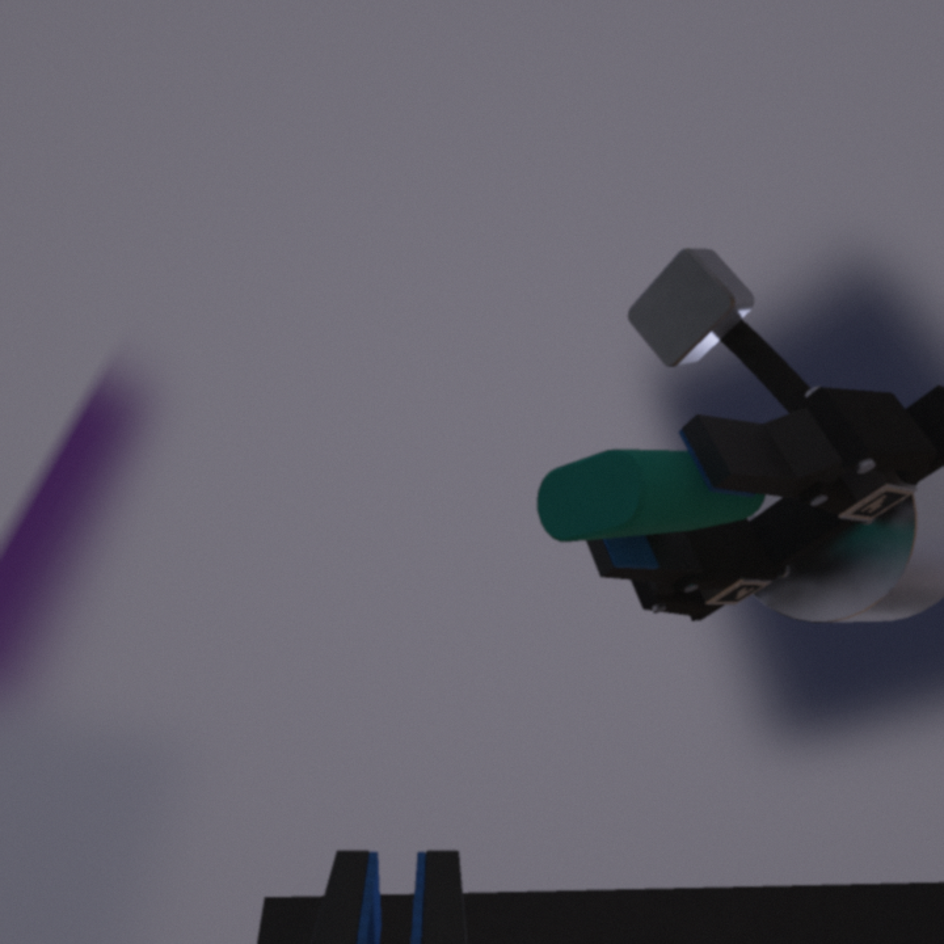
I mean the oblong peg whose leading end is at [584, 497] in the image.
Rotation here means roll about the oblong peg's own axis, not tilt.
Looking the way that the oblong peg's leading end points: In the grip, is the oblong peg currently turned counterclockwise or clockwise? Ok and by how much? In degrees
Counterclockwise, 22°
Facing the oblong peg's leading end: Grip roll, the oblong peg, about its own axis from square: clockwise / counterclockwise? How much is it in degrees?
Clockwise, 22°
